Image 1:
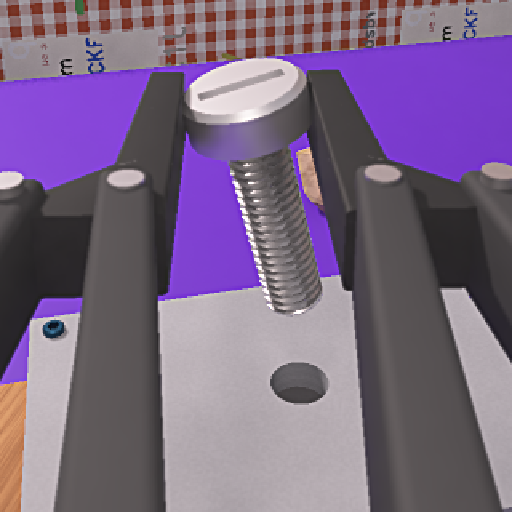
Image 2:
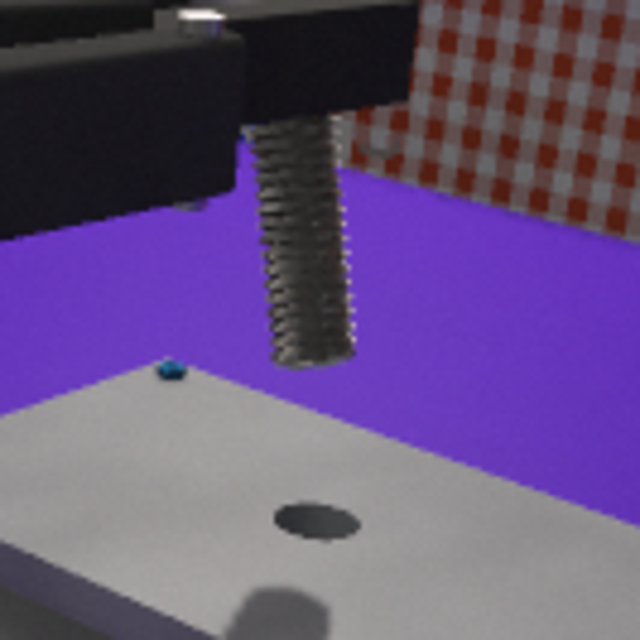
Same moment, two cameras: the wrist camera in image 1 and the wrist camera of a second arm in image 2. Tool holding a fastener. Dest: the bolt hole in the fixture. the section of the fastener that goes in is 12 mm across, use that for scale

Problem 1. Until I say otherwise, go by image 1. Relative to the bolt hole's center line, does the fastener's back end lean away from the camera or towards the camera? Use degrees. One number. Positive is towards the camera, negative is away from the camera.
6
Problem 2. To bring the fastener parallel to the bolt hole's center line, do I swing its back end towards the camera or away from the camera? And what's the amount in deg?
6° away
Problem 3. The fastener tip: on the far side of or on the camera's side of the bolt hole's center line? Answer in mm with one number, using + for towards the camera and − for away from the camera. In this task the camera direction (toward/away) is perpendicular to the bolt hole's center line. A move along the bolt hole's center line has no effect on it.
3
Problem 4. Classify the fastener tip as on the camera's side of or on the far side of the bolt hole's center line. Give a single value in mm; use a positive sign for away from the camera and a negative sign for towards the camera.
-3
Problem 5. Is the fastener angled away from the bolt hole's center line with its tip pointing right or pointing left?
right
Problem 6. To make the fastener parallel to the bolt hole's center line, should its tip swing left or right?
left
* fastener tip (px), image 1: [294, 295]
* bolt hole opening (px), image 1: [299, 382]
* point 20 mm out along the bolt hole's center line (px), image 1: [301, 304]
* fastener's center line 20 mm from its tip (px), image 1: [274, 215]
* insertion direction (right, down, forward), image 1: [0.00, 0.94, 0.34]
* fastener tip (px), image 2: [314, 359]
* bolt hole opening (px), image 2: [316, 521]
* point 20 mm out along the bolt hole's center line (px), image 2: [333, 388]
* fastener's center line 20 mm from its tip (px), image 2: [300, 208]
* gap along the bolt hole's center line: 24 mm
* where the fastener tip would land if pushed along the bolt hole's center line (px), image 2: [294, 521]
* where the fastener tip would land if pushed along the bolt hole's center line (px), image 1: [292, 392]
